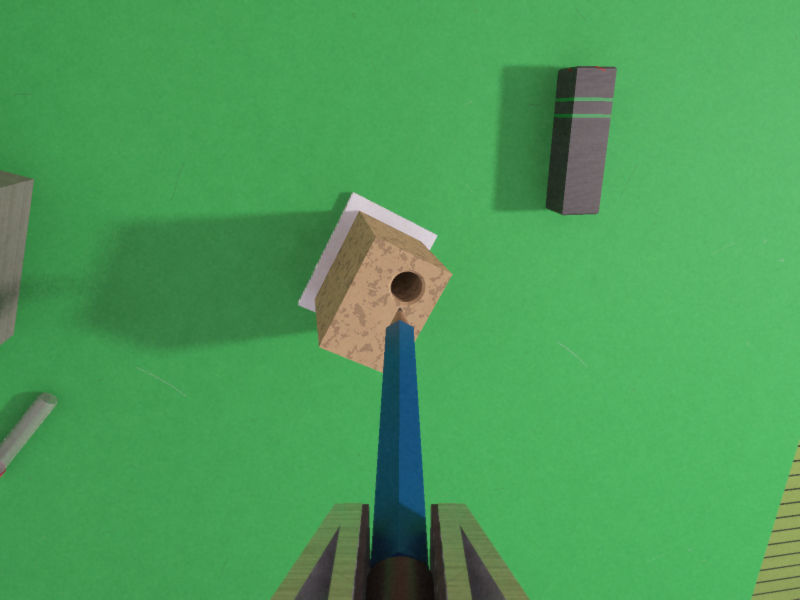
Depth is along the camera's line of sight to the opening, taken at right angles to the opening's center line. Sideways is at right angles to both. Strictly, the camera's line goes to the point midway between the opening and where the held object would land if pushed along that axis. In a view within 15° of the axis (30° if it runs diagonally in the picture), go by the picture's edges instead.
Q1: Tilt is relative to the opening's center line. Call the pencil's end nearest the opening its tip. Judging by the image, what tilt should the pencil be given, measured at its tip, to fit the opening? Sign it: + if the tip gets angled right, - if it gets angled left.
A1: -9°

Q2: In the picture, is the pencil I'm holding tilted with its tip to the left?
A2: No

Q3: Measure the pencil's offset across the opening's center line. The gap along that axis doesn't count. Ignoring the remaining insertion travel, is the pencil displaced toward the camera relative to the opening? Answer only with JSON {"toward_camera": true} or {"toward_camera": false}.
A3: {"toward_camera": false}

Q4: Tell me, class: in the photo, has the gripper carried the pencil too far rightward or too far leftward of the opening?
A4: It has carried it too far leftward.

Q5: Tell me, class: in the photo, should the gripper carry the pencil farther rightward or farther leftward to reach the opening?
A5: It should carry it farther rightward.

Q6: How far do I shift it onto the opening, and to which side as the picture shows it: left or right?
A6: 6 mm to the right
